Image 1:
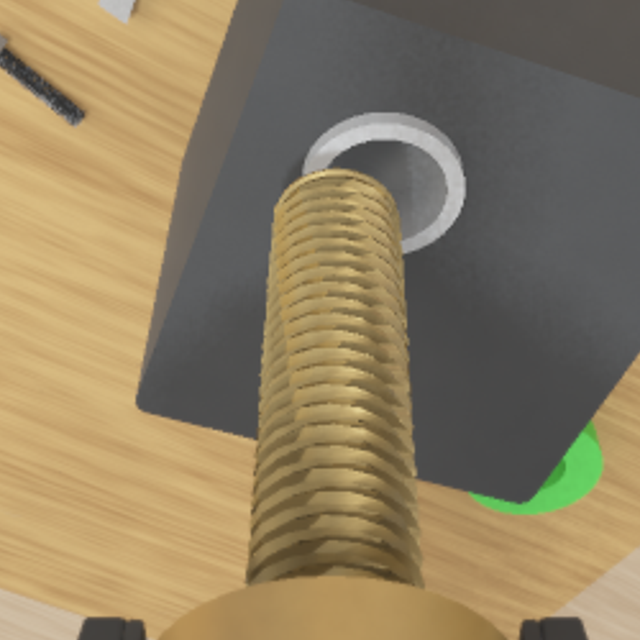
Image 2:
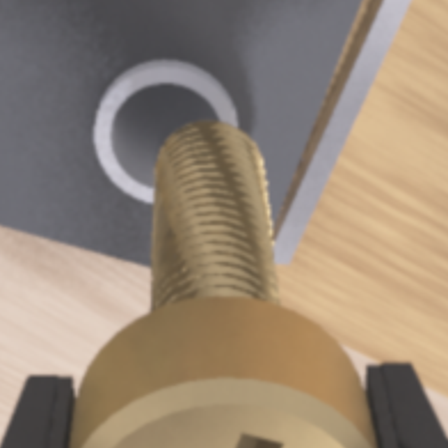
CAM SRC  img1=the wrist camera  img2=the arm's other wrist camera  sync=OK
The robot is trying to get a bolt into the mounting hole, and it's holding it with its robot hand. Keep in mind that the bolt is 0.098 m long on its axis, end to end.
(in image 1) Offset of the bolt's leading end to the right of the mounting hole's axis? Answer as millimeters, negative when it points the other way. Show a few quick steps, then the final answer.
Tip at x=336, y=216, mounting hole at x=383, y=192
Gap along the axis ≈ 9.4 mm
Pushed straight in, it lands at x=336, y=181
Its miss has a component of 46.1 px to the left
Scale that way ≈ 6.1 px/mm
Offset = 46.1 / 6.1 = 7.6 mm
Final answer: -7.6
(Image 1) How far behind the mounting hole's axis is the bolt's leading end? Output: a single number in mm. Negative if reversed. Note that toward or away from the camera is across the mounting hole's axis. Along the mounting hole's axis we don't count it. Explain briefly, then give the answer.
Image 1: tip at x=336, y=216, mounting hole at x=383, y=192
Image 2: tip at x=208, y=169, mounting hole at x=166, y=138
Let g be the gap along the axis, d the offset away from image 1's camera, and s the offset to the right in image 1
s ≈ -7.6 mm
In image 1 it looks 3.2 mm out along the axis: 0.59 g + 0.81 d + 0.03 s = 3.2
In image 2 it looks 5.1 mm out along the axis: 0.39 g - 0.91 d + 0.12 s = 5.1
Solving: g = 9.4 mm, d = -2.6 mm
Final answer: -2.6
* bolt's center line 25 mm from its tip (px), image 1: x=335, y=326
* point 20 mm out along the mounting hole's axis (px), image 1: x=387, y=271
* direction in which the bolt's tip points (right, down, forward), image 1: [0.01, -0.60, 0.80]
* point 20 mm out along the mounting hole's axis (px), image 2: x=165, y=185
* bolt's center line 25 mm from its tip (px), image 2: x=211, y=233
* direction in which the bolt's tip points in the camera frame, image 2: [-0.04, -0.61, 0.79]
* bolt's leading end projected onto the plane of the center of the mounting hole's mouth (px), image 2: x=208, y=148
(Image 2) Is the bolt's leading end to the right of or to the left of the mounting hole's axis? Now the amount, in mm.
7.7 mm right
